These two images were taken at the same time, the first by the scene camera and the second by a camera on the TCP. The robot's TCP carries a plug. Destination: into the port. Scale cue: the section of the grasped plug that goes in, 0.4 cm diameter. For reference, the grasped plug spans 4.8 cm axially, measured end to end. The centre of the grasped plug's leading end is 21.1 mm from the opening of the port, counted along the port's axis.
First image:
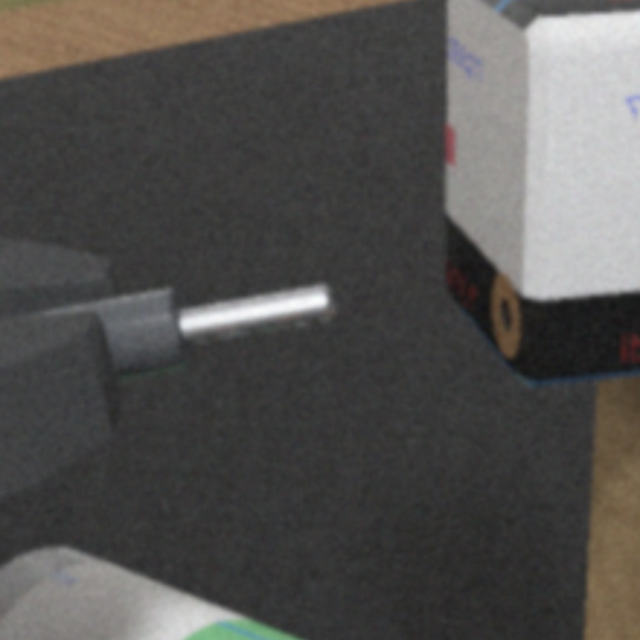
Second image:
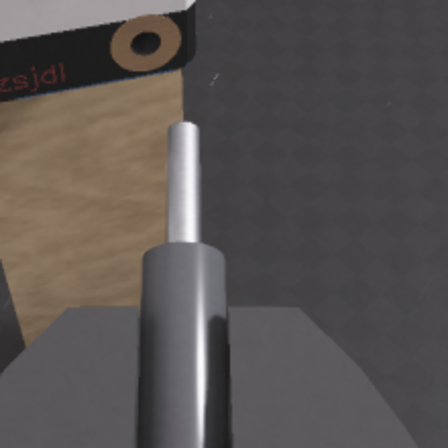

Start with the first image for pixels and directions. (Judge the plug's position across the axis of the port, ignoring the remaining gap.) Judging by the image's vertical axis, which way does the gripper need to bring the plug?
Down

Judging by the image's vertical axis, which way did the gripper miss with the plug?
Up

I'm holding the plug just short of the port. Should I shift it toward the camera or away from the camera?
I should shift it away from the camera.

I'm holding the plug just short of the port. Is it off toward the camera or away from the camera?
It's off toward the camera.

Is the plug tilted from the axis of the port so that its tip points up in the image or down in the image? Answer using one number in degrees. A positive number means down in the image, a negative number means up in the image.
-4

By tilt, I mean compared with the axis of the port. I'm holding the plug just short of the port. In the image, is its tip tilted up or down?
Up

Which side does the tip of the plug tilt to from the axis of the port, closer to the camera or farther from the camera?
closer
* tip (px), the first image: (332, 301)
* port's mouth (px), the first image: (506, 315)
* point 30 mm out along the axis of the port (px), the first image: (257, 340)
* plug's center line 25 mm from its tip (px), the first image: (120, 338)
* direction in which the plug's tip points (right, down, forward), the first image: [0.98, -0.16, -0.08]
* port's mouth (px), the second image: (145, 43)
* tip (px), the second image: (183, 127)
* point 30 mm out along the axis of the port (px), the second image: (199, 202)
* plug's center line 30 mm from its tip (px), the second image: (183, 363)
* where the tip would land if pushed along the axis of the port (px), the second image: (146, 21)
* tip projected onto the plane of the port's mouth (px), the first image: (507, 284)

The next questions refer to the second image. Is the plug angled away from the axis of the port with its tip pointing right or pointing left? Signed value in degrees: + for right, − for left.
+16

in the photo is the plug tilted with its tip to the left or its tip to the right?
right

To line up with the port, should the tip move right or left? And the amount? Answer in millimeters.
left, 1.0 mm
